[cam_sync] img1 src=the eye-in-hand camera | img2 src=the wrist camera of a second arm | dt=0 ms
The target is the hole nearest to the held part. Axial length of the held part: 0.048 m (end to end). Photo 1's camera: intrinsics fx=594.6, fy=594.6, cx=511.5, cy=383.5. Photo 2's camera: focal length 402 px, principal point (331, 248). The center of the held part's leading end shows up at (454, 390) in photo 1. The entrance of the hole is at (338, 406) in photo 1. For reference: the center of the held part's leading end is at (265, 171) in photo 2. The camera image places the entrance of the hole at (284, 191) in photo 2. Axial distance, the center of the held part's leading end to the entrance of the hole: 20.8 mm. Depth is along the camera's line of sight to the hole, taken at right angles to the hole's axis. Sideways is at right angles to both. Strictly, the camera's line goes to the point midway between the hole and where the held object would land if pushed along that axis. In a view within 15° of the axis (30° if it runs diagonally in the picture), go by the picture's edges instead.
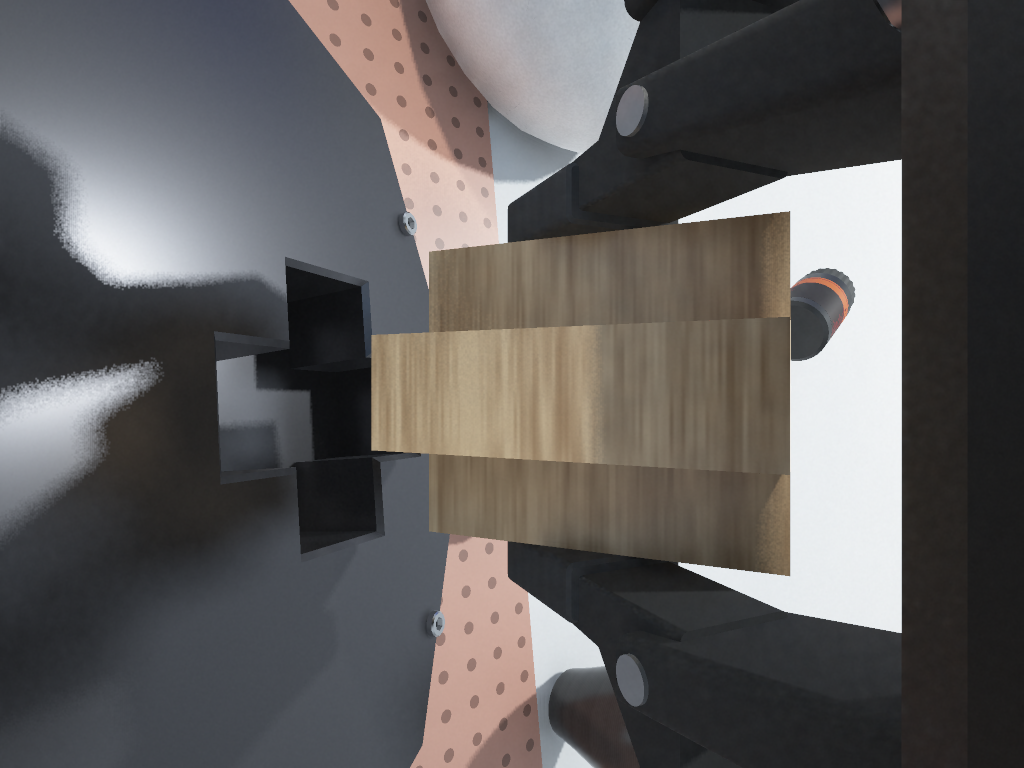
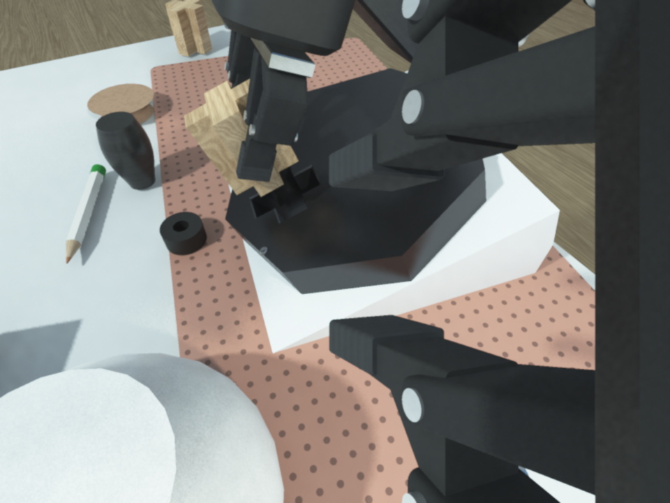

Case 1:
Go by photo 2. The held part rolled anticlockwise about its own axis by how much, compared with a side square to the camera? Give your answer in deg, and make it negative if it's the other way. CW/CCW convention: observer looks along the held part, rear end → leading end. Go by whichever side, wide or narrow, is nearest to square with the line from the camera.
-6

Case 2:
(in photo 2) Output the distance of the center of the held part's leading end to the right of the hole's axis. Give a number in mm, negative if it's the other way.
-3

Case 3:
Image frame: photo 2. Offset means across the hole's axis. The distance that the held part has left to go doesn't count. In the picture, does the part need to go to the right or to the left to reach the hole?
It needs to go to the right.

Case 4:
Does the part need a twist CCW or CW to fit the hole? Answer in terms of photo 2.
It needs a 2° twist CW.

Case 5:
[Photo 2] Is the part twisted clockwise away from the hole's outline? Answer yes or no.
No

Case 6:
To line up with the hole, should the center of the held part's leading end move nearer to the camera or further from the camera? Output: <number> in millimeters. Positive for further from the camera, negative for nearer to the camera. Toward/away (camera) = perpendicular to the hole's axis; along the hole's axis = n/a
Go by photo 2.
0

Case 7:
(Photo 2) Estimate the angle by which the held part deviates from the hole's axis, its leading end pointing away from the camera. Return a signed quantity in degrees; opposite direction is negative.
-6

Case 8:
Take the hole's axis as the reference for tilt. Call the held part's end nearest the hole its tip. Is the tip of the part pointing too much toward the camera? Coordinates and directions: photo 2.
Yes
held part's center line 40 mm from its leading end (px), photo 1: (721, 392)
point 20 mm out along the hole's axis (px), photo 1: (440, 395)
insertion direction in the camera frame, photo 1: [-0.90, 0.10, 0.42]
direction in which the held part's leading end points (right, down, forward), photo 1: [-0.91, 0.00, 0.43]
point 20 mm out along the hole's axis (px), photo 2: (269, 169)
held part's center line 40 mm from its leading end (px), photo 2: (228, 115)
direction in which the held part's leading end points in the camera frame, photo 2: [0.35, 0.60, 0.71]
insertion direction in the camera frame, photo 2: [0.33, 0.53, 0.78]
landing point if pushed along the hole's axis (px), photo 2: (280, 194)
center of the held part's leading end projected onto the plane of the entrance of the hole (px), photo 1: (350, 402)
